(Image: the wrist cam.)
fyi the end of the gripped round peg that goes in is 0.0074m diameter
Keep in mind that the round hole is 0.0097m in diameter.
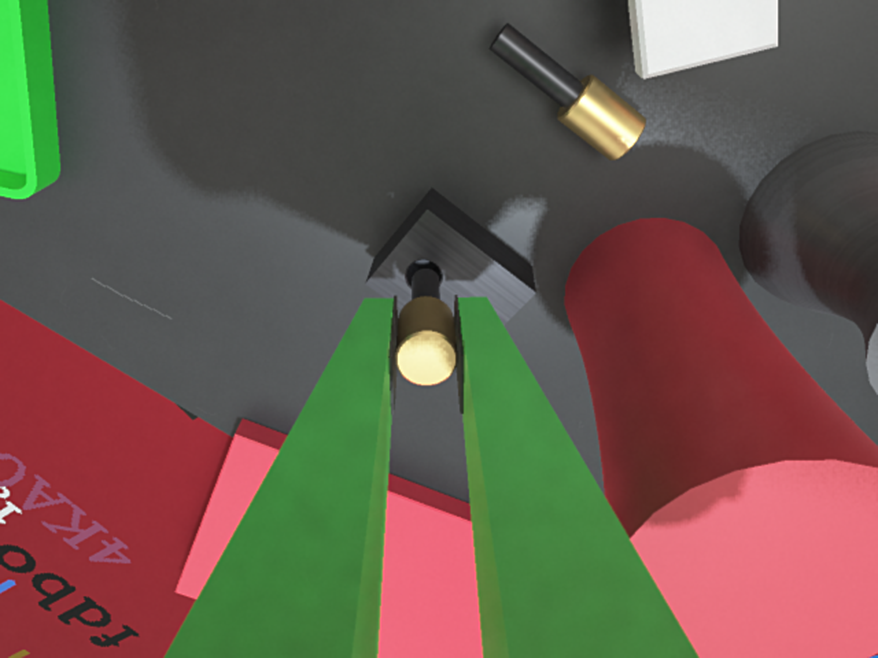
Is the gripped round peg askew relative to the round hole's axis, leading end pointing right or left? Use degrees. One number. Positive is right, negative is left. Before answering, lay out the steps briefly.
Leading end at [425, 281]
30 mm back along its center line: [426, 333]
If it were straight, that would be at [415, 339]
The difference has a component of 9.1 px right
At about 4.38 px/mm, that's 9.1 / 4.38 = 2.1 mm
Its tail end leans asin(2.1 / 30) = 4° that way, so its leading end points left
=> -4
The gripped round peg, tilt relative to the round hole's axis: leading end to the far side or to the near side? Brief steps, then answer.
Leading end at [425, 281]
30 mm back along its center line: [426, 333]
If it were straight, that would be at [415, 339]
The difference has a component of 7.2 px to the near side
At about 3.74 px/mm, that's 7.2 / 3.74 = 1.9 mm
Its tail end leans asin(1.9 / 30) = 4° that way, so its leading end points to the far side
=> far side
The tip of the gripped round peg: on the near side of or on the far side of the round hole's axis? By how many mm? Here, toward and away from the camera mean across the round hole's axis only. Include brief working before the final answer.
Leading end at [425, 281], round hole at [423, 276]
Gap along the axis ≈ 4.0 mm
Pushed straight in, it lands at [426, 274]
Its miss has a component of 2.3 px to the near side
Scale that way ≈ 3.3 px/mm
Offset = 2.3 / 3.3 = 0.7 mm
=> near side, 0.7 mm
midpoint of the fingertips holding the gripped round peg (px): [426, 320]
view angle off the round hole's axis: 26°
